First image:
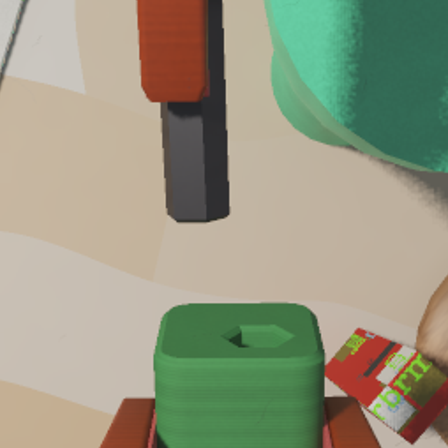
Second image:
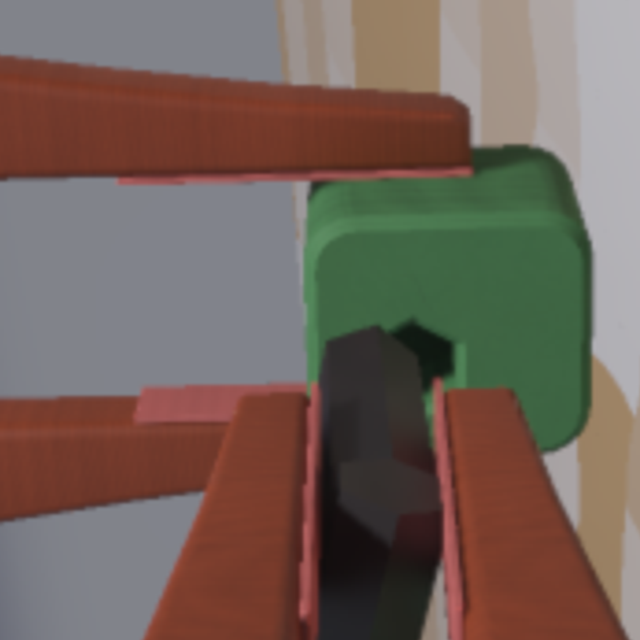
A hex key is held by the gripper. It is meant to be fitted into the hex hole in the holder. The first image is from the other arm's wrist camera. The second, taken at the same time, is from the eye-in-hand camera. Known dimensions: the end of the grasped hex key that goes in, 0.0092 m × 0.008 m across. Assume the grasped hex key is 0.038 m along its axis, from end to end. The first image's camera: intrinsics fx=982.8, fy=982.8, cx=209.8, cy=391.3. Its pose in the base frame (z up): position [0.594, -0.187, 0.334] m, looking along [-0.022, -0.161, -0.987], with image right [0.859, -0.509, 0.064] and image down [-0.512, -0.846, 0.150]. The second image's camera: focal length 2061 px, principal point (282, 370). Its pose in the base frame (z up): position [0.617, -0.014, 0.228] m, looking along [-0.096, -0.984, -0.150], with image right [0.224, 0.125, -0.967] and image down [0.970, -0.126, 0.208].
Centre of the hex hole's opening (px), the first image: (257, 335)
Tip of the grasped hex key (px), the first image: (198, 217)
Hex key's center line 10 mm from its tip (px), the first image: (194, 144)
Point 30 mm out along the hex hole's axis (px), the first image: (258, 133)
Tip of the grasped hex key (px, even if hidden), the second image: (366, 370)
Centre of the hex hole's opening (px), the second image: (414, 370)
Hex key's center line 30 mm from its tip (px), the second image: (380, 524)
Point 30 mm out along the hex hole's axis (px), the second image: (423, 514)
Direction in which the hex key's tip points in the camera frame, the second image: [0.00, -0.37, 0.93]
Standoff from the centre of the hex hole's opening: 19.3 mm
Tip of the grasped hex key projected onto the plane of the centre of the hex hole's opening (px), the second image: (365, 290)
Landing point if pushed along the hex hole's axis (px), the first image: (201, 346)
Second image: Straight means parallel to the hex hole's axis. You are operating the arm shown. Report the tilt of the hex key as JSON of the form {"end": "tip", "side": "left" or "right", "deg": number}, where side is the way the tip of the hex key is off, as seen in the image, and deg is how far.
{"end": "tip", "side": "left", "deg": 2}
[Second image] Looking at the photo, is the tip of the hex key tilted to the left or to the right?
To the left.
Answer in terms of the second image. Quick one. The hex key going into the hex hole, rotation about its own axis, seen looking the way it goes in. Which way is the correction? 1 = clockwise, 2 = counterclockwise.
2
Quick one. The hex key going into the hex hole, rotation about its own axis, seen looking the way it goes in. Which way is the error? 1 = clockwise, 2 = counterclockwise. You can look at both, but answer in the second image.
1
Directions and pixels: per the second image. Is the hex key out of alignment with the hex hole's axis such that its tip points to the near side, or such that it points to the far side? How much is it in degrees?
Far side, 1°
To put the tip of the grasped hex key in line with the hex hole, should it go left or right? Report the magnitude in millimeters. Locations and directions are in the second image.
Right, 4.4 mm
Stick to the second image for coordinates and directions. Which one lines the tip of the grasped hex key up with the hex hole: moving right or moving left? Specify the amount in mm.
Right, 4.4 mm
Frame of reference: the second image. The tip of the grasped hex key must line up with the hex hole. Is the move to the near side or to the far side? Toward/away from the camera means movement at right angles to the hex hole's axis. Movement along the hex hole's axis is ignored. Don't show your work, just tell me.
Far side
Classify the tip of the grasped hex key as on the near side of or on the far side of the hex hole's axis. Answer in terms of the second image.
Near side
